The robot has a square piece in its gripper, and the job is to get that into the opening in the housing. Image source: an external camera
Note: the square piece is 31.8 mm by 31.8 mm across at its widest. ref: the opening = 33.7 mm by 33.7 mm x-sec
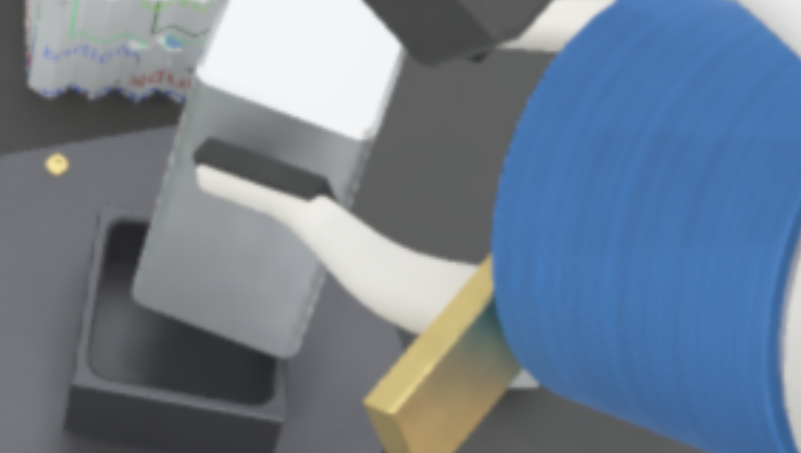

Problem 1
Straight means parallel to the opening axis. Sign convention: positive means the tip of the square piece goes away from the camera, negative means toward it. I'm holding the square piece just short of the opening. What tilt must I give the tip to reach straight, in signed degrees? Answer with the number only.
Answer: 4
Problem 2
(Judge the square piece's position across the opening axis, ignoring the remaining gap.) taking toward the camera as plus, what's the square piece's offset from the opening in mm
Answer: -8.8 mm
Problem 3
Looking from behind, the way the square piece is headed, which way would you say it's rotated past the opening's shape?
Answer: Clockwise.
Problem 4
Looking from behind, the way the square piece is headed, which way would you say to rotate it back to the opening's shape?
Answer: Counterclockwise.
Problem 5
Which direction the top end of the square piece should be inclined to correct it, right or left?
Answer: It should be inclined to the left.
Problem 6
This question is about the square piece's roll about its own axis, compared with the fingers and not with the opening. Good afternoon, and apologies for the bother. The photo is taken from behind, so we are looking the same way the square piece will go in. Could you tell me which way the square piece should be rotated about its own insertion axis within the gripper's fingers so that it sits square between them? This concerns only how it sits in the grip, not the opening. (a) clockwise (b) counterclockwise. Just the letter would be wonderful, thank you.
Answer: a
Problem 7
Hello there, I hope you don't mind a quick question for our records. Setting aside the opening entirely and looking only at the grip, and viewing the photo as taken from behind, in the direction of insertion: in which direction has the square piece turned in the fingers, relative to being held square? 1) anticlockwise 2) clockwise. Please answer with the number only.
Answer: 1
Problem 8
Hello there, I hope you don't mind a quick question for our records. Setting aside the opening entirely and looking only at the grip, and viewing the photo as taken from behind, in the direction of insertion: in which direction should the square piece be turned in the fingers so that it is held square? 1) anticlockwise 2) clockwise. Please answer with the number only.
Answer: 2
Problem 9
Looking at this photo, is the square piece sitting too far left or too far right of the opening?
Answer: It's sitting too far right.
